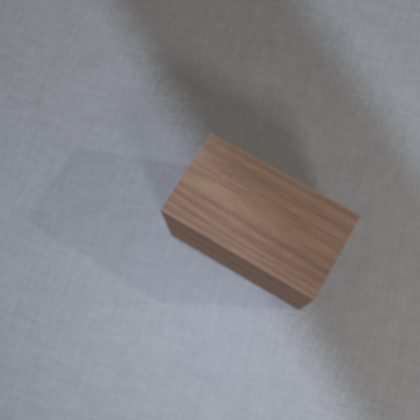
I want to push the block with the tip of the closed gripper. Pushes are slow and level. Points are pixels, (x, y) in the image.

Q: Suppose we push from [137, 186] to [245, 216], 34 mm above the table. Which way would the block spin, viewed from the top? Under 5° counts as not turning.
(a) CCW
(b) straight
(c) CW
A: b

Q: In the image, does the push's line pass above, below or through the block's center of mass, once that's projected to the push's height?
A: Through it

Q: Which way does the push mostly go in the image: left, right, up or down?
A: right
